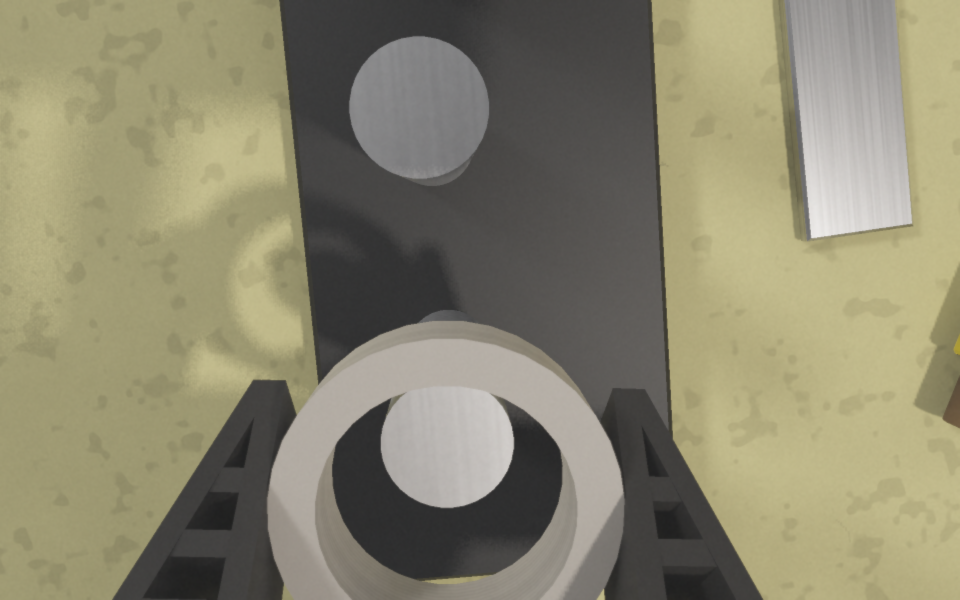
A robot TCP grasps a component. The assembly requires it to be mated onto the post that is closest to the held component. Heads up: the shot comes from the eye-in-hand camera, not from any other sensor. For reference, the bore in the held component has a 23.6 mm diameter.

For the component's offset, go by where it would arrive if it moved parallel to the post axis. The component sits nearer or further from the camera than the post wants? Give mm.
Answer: Further, 2.8 mm.
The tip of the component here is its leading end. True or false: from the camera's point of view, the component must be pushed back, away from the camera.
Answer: False
